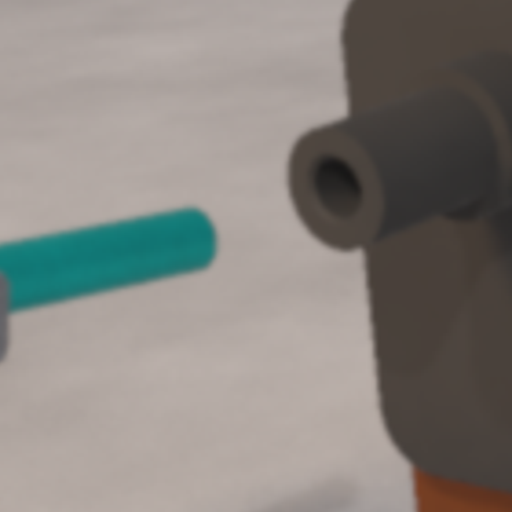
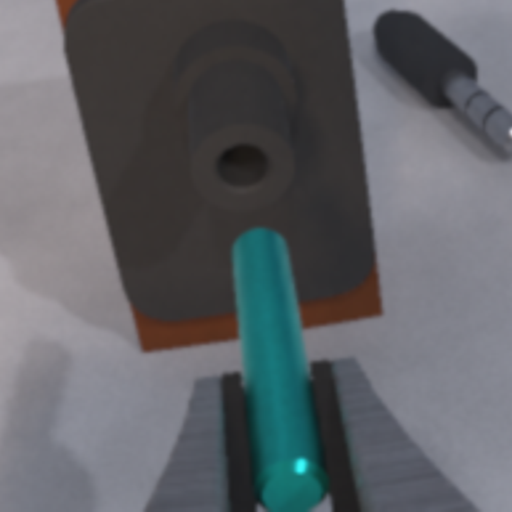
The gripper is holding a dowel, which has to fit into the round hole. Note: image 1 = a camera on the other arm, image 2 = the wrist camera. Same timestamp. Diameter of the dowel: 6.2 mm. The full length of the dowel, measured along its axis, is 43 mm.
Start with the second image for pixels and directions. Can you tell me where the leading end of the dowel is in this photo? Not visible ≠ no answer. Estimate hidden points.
[259, 249]

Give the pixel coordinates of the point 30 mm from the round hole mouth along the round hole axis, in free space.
[260, 319]

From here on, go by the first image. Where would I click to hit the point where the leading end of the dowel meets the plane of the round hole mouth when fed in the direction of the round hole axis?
[339, 184]

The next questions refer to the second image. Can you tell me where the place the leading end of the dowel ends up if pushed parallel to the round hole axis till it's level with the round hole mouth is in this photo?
[248, 163]

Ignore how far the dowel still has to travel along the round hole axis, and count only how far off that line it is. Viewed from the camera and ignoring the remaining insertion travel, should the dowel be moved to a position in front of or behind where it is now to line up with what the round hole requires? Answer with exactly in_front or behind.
behind

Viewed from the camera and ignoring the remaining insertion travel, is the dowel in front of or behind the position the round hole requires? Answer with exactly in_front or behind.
in_front

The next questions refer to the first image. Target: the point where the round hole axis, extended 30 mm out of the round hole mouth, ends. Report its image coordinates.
[96, 280]

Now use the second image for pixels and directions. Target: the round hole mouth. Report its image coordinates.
[243, 168]

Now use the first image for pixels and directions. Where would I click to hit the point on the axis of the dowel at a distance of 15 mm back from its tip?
[69, 265]

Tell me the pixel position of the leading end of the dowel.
[199, 238]

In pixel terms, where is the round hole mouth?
[334, 189]

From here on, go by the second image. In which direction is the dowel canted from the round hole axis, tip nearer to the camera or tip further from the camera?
further
